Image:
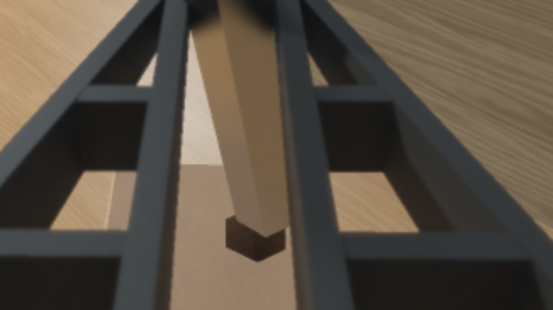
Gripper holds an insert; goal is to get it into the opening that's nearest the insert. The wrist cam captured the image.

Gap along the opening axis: 8 mm
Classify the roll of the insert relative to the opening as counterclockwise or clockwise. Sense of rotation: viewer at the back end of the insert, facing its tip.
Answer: Clockwise
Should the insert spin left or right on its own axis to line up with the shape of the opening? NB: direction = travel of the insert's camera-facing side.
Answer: Right
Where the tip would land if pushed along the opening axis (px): (267, 243)
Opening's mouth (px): (256, 233)
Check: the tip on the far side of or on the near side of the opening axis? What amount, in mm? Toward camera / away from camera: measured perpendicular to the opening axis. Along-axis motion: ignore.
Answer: 2 mm to the near side
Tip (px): (268, 206)
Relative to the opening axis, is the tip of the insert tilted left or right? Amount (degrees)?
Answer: 7.5° right
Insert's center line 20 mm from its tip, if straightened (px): (273, 106)
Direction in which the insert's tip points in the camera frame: [0.16, 0.71, 0.68]
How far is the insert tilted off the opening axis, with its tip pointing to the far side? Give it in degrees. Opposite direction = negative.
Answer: 9.9
